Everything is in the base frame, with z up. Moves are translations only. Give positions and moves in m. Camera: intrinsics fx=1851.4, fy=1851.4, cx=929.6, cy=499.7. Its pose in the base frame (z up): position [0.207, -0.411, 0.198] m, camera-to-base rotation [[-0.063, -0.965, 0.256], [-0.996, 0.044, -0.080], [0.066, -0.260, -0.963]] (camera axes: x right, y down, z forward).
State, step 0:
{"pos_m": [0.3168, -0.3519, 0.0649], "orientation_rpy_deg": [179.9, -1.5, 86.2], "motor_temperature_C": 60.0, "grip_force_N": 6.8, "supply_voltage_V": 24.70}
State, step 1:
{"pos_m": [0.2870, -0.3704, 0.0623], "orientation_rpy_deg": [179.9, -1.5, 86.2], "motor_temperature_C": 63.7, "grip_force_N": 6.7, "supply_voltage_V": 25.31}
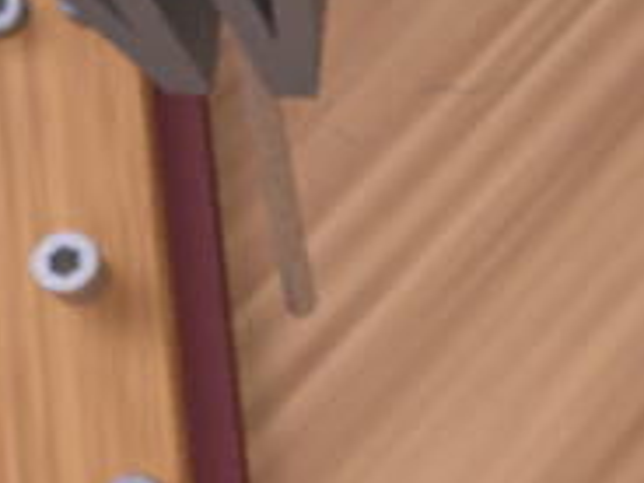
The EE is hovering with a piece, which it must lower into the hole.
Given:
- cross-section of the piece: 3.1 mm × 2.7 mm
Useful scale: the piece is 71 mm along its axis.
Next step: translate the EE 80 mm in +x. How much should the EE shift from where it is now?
[0.0800, 0.0000, 0.0000]
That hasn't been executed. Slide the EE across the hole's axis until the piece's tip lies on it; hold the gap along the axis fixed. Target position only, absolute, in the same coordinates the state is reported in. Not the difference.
[0.2963, -0.3438, 0.0623]
